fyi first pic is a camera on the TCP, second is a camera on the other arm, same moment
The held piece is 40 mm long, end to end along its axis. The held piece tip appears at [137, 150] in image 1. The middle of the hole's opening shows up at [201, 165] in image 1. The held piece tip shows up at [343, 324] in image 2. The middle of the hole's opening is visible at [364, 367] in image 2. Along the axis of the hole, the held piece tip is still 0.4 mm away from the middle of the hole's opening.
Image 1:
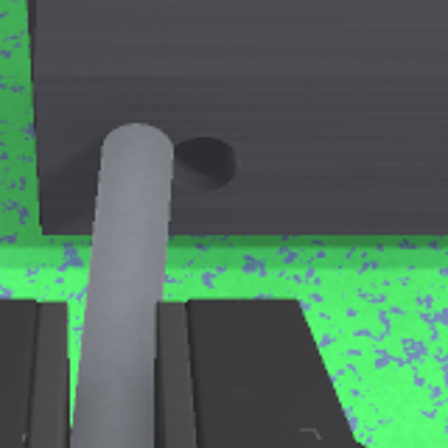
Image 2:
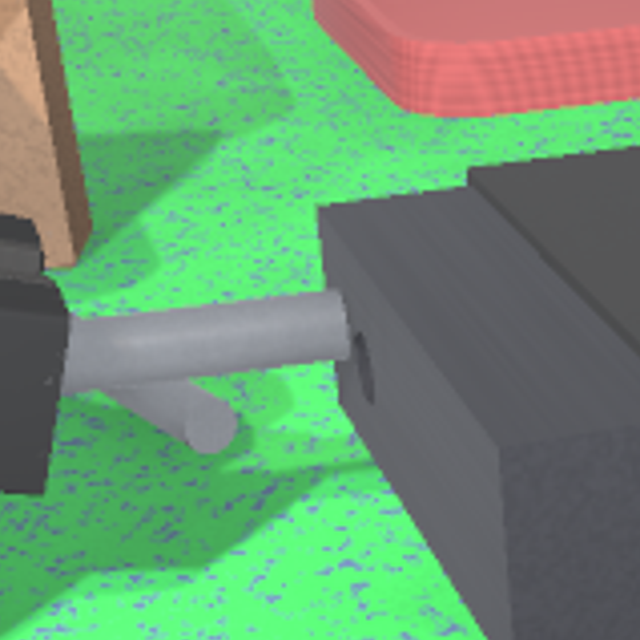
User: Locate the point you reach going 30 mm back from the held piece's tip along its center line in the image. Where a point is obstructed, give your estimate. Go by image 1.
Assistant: [116, 395]
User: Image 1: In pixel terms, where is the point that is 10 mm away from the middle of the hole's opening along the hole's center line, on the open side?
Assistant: [205, 239]
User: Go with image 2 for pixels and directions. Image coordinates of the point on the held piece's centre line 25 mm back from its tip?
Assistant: [88, 355]
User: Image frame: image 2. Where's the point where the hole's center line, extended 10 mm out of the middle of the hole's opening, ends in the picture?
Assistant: [264, 383]
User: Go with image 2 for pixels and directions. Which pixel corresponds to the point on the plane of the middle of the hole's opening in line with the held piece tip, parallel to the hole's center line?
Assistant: [347, 323]
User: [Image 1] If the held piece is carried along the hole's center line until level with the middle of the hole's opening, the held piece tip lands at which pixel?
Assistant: [137, 147]
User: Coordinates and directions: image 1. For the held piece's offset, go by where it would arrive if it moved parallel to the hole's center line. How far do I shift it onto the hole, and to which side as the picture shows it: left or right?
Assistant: 6 mm to the right
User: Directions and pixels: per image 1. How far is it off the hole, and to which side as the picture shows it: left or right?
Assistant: 6 mm to the left
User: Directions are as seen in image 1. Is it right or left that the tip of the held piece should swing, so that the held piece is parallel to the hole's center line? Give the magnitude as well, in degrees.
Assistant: left, 4°
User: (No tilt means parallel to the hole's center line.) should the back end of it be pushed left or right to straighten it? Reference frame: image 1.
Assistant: right
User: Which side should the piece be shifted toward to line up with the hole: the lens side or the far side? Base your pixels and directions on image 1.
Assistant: the far side
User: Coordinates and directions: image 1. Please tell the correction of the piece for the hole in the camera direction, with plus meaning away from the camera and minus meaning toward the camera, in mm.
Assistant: +3 mm
